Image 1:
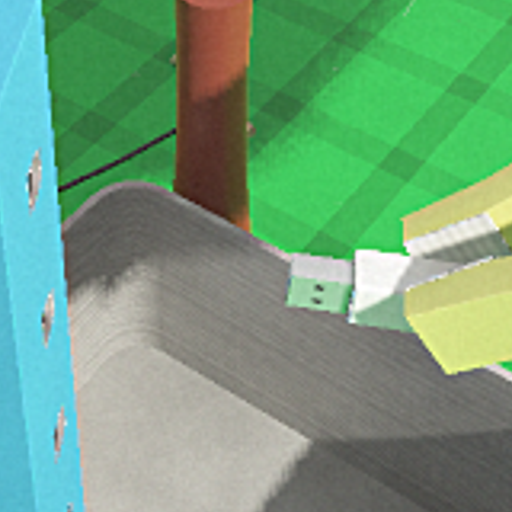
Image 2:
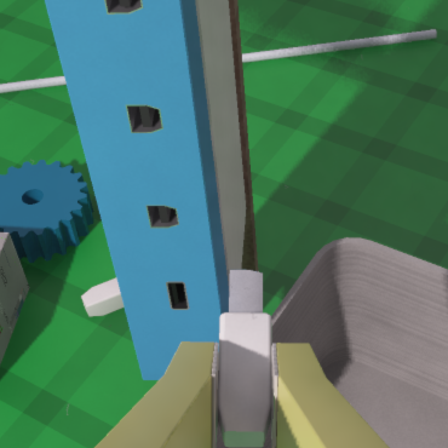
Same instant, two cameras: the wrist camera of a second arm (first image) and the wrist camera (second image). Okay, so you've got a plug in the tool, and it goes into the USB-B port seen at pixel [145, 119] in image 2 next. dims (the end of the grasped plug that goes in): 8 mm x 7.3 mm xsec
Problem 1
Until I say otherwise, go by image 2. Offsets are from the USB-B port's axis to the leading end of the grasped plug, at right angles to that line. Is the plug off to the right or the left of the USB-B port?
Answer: It's off to the right.
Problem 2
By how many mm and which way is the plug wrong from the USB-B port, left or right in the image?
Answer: 28.5 mm right
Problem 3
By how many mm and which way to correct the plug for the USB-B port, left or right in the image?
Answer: 28.5 mm left
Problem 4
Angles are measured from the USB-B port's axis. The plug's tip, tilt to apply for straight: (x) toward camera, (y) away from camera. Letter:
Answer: y
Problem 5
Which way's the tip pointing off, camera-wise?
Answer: Toward the camera.
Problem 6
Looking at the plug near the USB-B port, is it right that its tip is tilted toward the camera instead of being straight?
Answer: Yes
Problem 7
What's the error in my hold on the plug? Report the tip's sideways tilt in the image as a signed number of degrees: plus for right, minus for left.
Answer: -3°
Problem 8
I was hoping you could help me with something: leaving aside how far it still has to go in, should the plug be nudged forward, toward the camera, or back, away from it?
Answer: forward
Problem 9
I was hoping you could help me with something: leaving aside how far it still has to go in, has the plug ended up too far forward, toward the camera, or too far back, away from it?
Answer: back
